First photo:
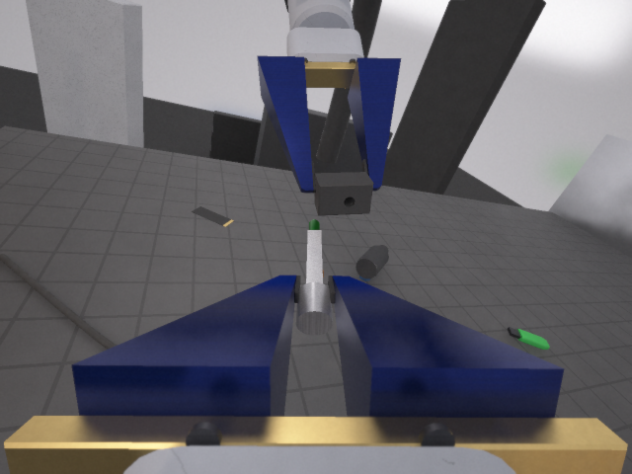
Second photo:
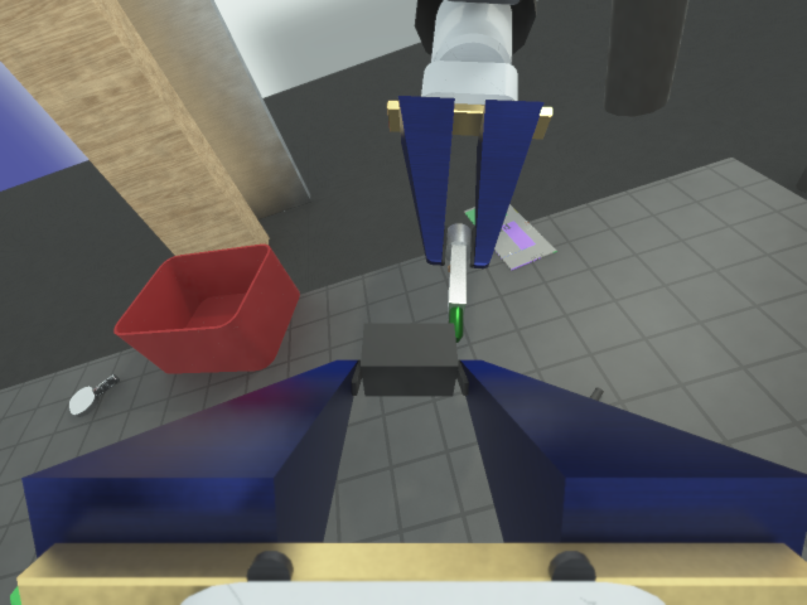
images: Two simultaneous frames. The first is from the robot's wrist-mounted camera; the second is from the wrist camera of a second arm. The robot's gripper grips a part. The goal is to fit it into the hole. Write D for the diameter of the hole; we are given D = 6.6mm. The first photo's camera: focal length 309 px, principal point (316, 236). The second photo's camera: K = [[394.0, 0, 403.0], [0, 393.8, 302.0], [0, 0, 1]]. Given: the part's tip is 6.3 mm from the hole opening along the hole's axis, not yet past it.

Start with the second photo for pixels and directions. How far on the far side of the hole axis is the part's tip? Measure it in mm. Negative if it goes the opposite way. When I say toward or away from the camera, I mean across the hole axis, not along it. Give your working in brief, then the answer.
The second photo: tip at (455, 340), hole at (402, 340)
The first photo: tip at (314, 221), hole at (349, 202)
Let g be the gap along the axis, d the offset away from the second photo's camera, and s the offset to the right in the second photo
s ≈ 20.9 mm
In the second photo it looks 0.0 mm out along the axis: 0.81 g - 0.59 d + 0.05 s = 0.0
In the first photo it looks 1.1 mm out along the axis: 0.48 g + 0.74 d - 0.47 s = 1.1
Solving: g = 6.4 mm, d = 10.6 mm
Final answer: 10.6

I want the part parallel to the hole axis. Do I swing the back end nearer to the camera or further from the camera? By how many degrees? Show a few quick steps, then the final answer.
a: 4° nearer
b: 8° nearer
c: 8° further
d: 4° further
Tip at (455, 340)
50 mm back along its center line: (457, 262)
If it were straight, that would be at (446, 257)
The difference has a component of 4.9 px further from the camera
At about 1.49 px/mm, that's 4.9 / 1.49 = 3.3 mm
Its back end leans asin(3.3 / 50) = 4° that way, so its tip points nearer to the camera
Final answer: a

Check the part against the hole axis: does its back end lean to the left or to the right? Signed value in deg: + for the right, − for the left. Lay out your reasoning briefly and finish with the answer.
Tip at (455, 340)
50 mm back along its center line: (457, 262)
If it were straight, that would be at (446, 257)
The difference has a component of 11.1 px to the right
At about 2.03 px/mm, that's 11.1 / 2.03 = 5.5 mm
Its back end leans asin(5.5 / 50) = 6° that way, so its tip points to the left
Final answer: 6

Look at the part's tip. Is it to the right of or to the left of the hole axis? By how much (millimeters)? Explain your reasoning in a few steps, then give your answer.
Tip at (455, 340), hole at (402, 340)
Gap along the axis ≈ 6.3 mm
Pushed straight in, it lands at (456, 353)
Its miss has a component of 53.6 px to the right
Scale that way ≈ 2.57 px/mm
Offset = 53.6 / 2.57 = 20.9 mm
Final answer: Right, 20.9 mm
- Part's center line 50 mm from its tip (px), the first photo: (314, 281)
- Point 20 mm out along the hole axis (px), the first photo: (357, 218)
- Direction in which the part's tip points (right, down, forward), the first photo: [-0.01, -0.58, 0.81]
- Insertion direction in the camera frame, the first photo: [-0.12, -0.53, 0.84]
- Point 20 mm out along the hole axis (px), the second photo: (402, 301)
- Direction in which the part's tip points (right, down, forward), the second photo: [-0.11, 0.71, -0.70]
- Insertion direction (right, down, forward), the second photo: [0.00, 0.75, -0.66]
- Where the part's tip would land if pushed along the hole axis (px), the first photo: (313, 216)
